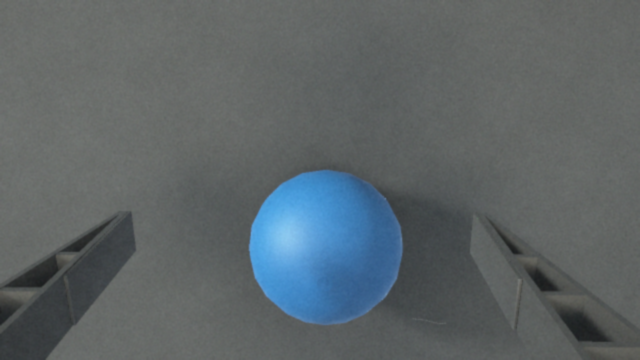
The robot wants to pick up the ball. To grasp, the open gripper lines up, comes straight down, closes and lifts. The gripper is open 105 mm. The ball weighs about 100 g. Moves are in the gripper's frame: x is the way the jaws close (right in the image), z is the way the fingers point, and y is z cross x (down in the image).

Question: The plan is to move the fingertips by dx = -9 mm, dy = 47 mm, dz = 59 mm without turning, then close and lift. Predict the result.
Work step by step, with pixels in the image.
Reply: Open fingertips: [174, 272] and [409, 274]
Their height above the table: 43 mm
Way in: clear.
The fingers overlap it by 26 mm from their tips.
Width at the pads: 65 mm
Once gripped, the pads press on it about 15° from head-on.
Weight: about 100 g
Center of mass: [326, 245], 9 mm horizontally from the middle of where it's gripped
The pads can hold that.
Answer: It's held firmly, and lifts cleanly.

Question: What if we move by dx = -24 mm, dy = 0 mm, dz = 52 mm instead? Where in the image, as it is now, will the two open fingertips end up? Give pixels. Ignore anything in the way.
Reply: [121, 179] and [379, 179]

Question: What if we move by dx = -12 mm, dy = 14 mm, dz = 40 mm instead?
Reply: [144, 222] and [411, 224]

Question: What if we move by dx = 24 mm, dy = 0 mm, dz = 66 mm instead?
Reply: [244, 169] and [489, 169]

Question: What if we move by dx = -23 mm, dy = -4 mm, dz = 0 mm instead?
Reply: [60, 218] and [398, 219]

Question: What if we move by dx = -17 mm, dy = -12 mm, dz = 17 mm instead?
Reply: [98, 176] and [410, 177]
